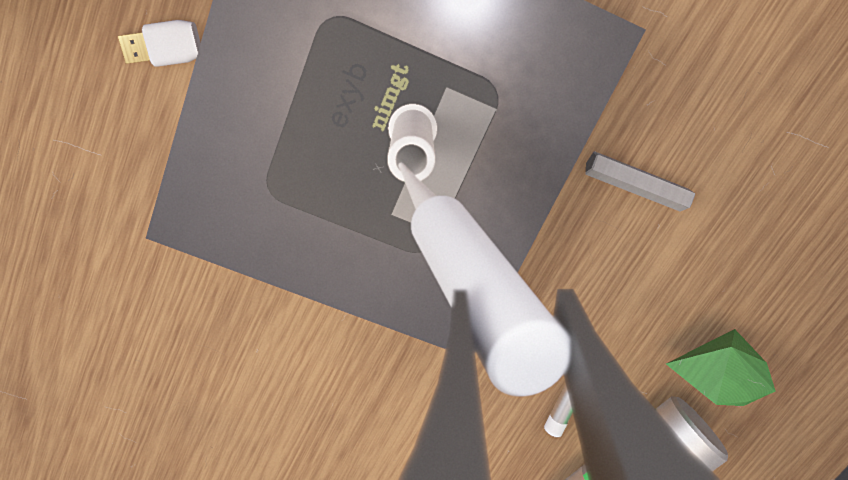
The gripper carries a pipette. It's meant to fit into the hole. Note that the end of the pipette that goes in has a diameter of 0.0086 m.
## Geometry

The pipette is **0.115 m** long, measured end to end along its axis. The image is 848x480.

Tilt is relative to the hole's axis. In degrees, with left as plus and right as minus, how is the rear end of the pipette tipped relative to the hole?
-12.6°
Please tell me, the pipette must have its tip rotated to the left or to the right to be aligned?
To the right.
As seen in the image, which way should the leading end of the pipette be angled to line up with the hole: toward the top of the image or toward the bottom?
bottom
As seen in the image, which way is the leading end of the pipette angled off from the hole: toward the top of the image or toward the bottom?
top
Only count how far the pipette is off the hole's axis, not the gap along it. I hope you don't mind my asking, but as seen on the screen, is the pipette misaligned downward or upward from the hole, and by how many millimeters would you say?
Downward, 1 mm
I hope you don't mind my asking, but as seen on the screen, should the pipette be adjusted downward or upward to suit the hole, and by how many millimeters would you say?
Upward, 1 mm
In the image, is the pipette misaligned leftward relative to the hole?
Yes
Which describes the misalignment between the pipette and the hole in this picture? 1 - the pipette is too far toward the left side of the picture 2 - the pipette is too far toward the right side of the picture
1
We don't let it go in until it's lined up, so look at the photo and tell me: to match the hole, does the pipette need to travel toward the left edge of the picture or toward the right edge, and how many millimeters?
Toward the right edge, 3 mm
